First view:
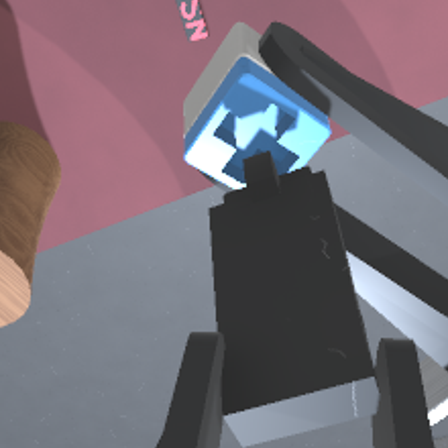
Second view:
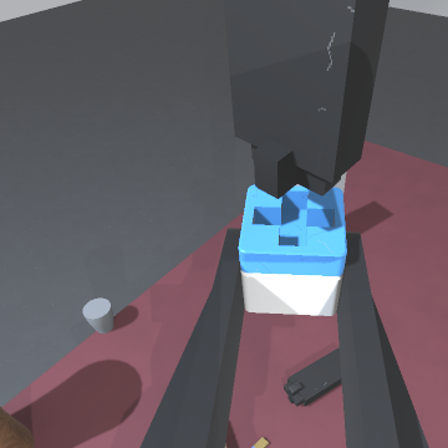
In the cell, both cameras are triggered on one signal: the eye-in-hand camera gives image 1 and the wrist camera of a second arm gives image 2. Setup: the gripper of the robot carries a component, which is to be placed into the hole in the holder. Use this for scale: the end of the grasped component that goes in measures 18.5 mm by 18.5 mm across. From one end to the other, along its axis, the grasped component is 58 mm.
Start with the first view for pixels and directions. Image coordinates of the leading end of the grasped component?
(269, 190)
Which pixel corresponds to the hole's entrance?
(256, 145)
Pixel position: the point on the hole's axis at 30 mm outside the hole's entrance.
(267, 234)
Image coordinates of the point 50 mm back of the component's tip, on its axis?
(298, 375)
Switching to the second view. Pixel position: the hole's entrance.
(293, 216)
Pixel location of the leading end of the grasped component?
(295, 172)
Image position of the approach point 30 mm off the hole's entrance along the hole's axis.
(298, 92)
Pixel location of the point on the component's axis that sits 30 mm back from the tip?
(301, 11)
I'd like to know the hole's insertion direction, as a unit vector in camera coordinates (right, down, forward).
[0.01, 0.65, 0.76]
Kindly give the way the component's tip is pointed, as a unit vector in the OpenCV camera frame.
[0.00, 0.64, 0.77]
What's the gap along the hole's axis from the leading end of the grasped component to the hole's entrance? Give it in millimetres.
14 mm
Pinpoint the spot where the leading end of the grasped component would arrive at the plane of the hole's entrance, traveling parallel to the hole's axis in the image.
(293, 222)
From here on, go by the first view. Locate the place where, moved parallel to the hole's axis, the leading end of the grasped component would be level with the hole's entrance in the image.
(264, 151)
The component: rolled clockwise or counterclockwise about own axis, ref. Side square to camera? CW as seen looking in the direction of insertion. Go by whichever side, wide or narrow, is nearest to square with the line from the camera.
Counterclockwise
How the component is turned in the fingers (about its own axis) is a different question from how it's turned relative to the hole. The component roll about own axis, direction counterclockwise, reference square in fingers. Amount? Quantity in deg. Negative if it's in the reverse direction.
17
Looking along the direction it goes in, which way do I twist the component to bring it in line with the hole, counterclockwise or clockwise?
Twist it 36° counterclockwise.
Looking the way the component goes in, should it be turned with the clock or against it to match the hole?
Against it
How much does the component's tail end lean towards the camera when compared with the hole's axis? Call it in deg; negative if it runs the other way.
0
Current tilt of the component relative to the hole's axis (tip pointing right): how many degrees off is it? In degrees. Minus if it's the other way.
-1
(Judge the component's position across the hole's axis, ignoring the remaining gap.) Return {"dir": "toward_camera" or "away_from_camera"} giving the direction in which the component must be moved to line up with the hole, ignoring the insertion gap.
{"dir": "toward_camera"}
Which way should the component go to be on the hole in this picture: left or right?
left
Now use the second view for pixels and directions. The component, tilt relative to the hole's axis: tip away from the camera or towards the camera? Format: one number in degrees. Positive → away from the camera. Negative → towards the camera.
1
